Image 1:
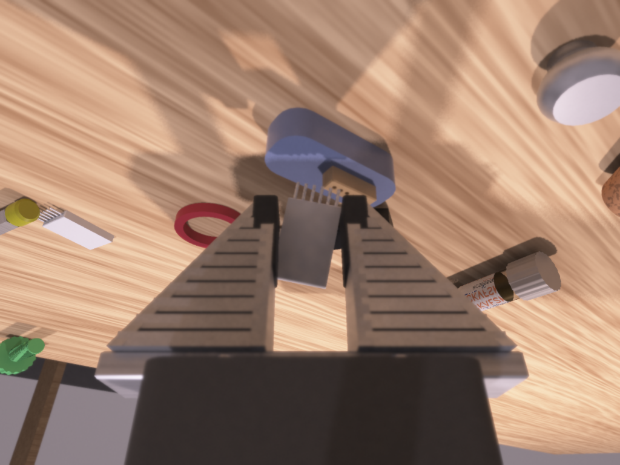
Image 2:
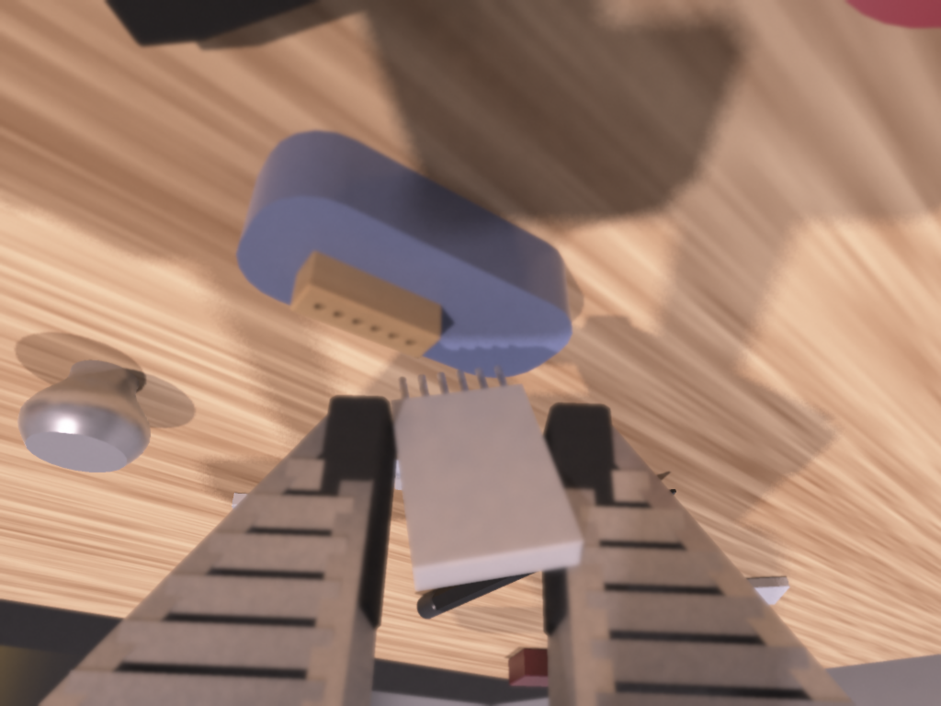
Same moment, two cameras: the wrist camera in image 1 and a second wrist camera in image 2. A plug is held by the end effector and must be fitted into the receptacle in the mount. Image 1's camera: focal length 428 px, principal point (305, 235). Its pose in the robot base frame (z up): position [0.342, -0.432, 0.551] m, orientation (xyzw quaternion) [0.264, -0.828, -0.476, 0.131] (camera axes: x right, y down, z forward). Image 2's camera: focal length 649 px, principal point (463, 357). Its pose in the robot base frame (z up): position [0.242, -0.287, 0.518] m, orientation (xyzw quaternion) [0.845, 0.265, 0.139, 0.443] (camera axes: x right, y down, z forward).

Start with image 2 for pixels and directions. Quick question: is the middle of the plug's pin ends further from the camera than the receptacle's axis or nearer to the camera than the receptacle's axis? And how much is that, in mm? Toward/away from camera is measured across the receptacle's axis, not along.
further, 6.2 mm
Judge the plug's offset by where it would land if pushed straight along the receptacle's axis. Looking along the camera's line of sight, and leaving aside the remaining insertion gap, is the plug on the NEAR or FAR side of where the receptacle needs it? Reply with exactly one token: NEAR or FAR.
FAR
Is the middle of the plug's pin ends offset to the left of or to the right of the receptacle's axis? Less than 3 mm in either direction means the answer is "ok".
right
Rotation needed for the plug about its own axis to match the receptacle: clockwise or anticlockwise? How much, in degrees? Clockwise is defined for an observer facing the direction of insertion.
clockwise, 34°
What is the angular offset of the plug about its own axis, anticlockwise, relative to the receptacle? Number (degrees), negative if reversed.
34
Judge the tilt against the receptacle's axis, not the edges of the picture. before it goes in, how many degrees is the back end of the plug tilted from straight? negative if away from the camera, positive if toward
+20°
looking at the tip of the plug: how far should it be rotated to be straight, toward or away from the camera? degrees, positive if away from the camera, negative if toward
-20°
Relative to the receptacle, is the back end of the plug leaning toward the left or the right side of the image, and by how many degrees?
Toward the right side, 8 degrees
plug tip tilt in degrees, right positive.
-8
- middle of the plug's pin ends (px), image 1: (318, 186)
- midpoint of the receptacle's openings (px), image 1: (350, 194)
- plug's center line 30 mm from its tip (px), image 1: (298, 282)
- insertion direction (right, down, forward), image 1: [0.04, -0.86, 0.51]
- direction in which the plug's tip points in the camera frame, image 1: [0.20, -0.96, 0.20]
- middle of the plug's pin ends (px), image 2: (450, 373)
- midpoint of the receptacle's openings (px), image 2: (367, 326)
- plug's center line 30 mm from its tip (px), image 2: (499, 565)
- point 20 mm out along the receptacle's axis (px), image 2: (351, 475)
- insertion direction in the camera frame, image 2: [0.00, -0.82, 0.57]
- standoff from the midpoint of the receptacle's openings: 2.3 mm
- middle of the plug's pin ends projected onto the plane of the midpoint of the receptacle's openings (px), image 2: (450, 359)
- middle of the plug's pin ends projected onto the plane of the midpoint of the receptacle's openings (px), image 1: (318, 180)
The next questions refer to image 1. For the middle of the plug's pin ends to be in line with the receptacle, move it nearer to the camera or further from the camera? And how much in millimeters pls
further, 7.7 mm
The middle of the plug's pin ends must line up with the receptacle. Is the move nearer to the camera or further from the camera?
further
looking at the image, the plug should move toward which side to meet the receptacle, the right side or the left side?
the right side
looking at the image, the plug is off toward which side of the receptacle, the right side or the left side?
the left side
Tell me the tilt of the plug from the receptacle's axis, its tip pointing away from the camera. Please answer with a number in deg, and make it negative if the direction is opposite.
-18
